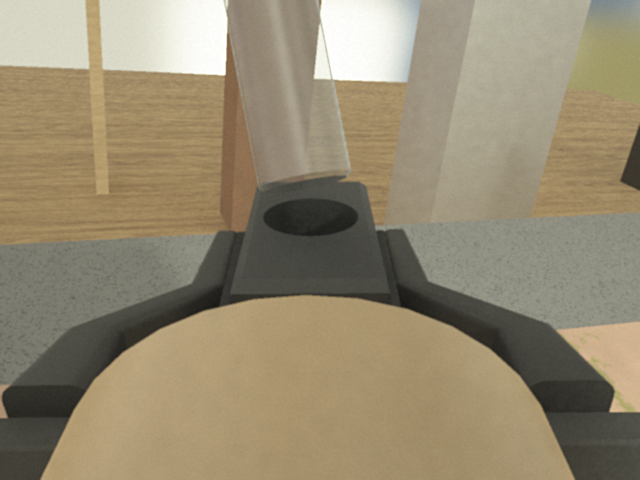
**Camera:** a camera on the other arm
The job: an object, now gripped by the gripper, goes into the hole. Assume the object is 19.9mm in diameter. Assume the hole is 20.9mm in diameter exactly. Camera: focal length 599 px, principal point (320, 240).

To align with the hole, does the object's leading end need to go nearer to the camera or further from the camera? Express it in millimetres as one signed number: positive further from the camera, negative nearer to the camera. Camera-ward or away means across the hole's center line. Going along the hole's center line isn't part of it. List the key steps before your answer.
Tip at (305, 184), hole at (310, 215)
Gap along the axis ≈ 7.5 mm
Pushed straight in, it lands at (306, 216)
Its miss has a component of 0.8 px nearer to the camera
Scale that way ≈ 1.81 px/mm
Offset = 0.8 / 1.81 = 0.4 mm
So: 0.4
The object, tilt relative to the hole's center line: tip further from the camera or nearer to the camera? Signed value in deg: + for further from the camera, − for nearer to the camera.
-26
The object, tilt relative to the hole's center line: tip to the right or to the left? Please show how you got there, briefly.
Tip at (305, 184)
30 mm back along its center line: (279, 46)
If it were straight, that would be at (303, 36)
The difference has a component of 25.8 px to the left
At about 4.95 px/mm, that's 25.8 / 4.95 = 5.2 mm
Its rear end leans asin(5.2 / 30) = 10° that way, so its tip points to the right
So: Right
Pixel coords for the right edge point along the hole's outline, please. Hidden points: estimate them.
(358, 215)
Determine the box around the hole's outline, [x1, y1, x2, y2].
[263, 198, 358, 236]
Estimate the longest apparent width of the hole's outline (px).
95
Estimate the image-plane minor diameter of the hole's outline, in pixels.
38
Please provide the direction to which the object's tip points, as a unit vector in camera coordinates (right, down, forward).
[0.19, 0.98, -0.01]
